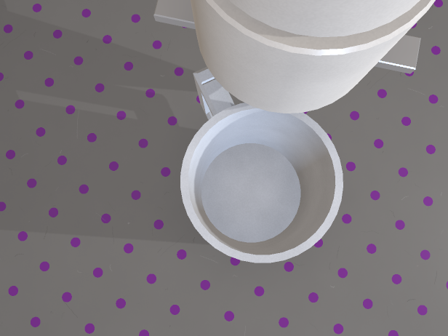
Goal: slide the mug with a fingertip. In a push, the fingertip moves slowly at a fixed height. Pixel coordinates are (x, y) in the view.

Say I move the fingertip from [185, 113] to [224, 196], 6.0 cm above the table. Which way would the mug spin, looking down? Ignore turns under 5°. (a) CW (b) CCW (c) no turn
b
